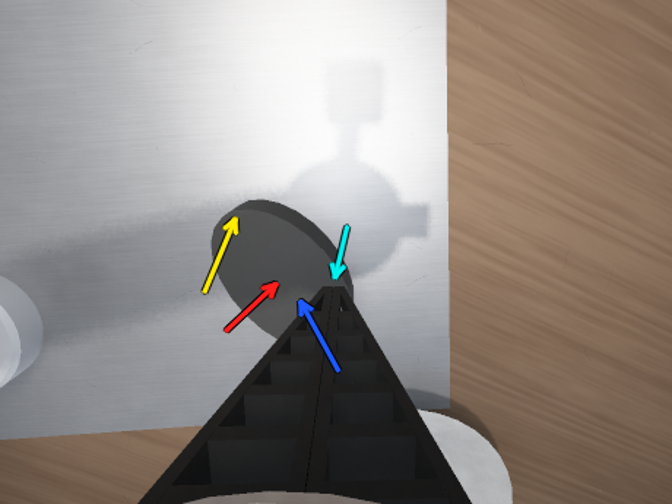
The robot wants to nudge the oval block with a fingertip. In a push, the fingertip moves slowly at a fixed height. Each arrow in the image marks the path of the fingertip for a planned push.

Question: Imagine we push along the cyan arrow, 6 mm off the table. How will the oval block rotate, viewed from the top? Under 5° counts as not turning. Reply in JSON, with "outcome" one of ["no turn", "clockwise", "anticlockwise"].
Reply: {"outcome": "clockwise"}
